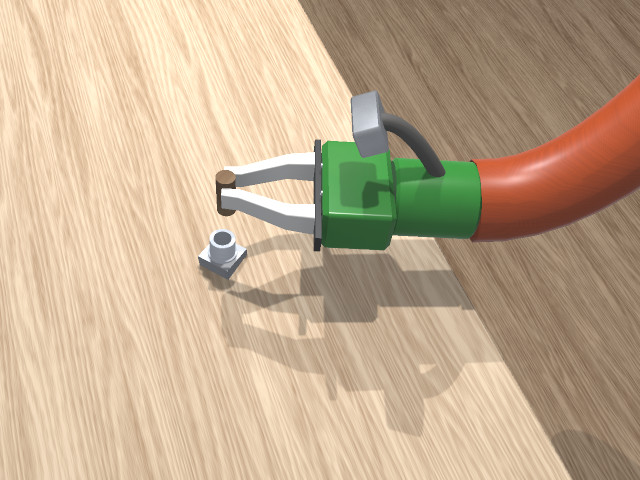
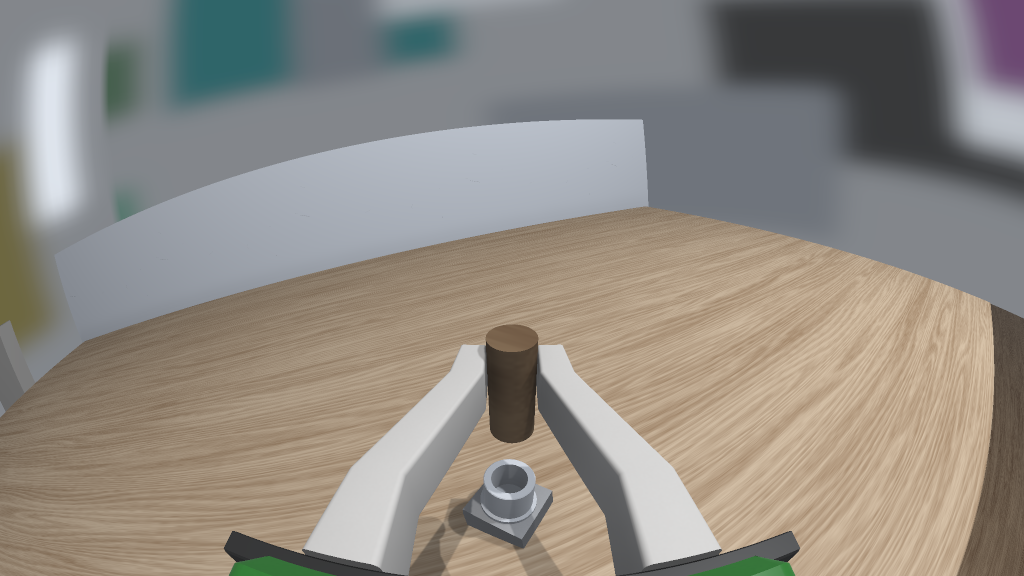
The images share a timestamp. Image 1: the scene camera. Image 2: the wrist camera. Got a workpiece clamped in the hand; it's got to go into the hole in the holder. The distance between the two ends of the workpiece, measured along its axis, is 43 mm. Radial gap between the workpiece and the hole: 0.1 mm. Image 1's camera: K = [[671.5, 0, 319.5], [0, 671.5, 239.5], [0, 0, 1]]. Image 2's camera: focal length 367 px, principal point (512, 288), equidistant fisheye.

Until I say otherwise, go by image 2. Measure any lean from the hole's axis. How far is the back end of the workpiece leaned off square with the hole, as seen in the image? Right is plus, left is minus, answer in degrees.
-2°
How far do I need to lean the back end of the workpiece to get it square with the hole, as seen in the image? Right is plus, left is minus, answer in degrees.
2°
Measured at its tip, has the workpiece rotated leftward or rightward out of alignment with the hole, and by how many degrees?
Rightward, 2°
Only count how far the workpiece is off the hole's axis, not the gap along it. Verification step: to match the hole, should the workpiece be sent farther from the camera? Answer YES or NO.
YES
